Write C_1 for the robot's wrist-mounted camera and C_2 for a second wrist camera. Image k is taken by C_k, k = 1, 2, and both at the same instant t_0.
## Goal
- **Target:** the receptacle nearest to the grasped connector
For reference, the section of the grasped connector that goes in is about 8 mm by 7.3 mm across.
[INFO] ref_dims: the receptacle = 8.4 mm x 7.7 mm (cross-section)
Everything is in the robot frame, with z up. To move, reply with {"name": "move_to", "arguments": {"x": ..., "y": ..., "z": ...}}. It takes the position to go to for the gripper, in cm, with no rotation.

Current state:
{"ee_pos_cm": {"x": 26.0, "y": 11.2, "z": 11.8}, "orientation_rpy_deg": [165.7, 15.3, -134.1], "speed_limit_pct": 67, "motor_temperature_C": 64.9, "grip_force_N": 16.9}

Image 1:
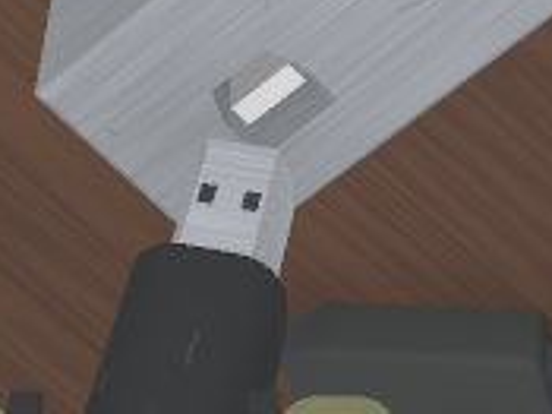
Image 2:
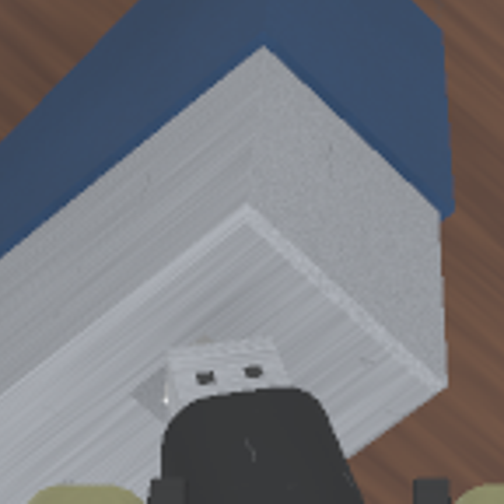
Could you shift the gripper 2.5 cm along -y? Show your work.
Now at {"x": 26.0, "y": 11.2, "z": 11.8}
Move by {"x": 0.0, "y": -2.5, "z": 0.0}
x: 26.0 + 0.0 = 26.0
y: 11.2 - 2.5 = 8.7
z: 11.8 + 0.0 = 11.8
=> {"name": "move_to", "arguments": {"x": 26.0, "y": 8.7, "z": 11.8}}
